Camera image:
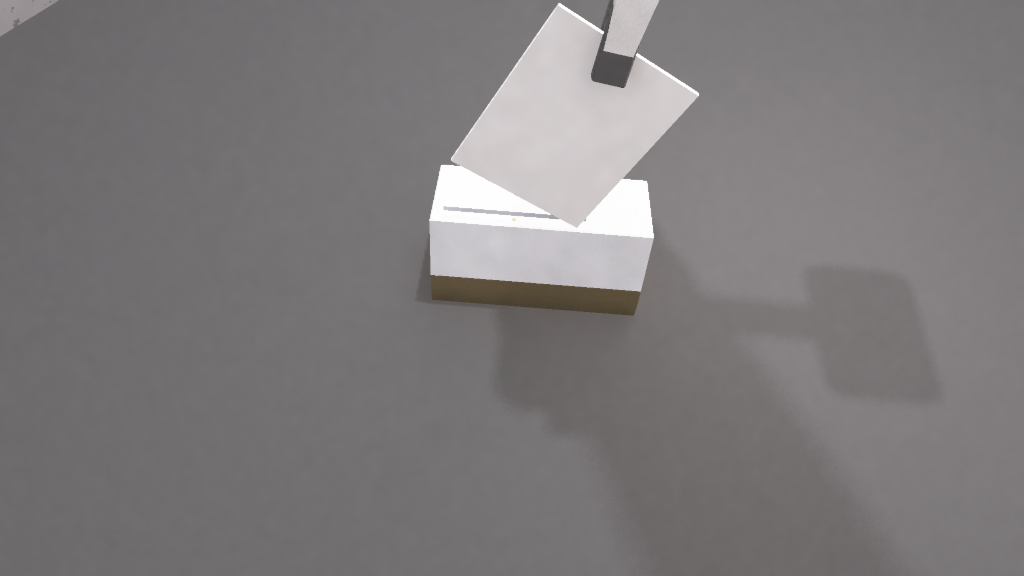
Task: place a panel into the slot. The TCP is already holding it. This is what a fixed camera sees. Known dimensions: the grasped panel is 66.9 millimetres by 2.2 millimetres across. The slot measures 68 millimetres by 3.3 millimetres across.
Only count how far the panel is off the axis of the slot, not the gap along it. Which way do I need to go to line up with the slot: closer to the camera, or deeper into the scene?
Deeper into the scene.

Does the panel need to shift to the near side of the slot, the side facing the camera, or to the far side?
far

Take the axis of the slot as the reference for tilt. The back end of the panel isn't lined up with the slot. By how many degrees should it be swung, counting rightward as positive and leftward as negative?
-28°

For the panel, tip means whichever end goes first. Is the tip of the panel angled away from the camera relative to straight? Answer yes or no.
yes
